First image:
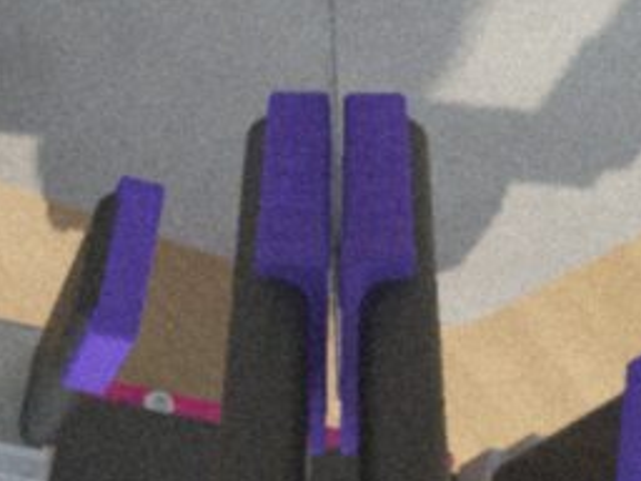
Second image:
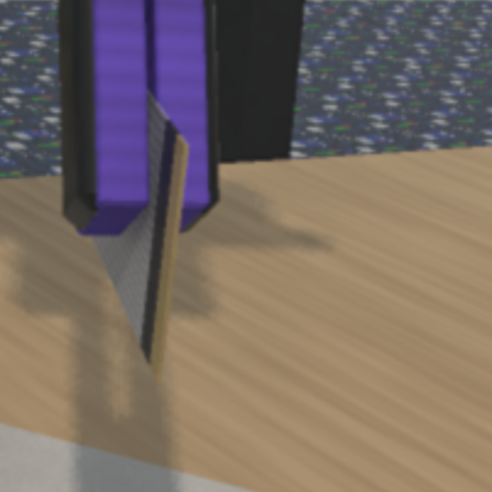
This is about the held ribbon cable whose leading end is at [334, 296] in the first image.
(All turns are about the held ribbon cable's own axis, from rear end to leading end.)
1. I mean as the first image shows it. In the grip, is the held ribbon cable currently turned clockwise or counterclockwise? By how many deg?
3 deg counterclockwise
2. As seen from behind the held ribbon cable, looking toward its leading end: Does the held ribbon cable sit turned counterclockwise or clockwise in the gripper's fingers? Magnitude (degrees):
3 deg counterclockwise
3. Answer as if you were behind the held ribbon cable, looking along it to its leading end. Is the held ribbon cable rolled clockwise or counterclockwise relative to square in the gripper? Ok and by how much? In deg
3 deg counterclockwise
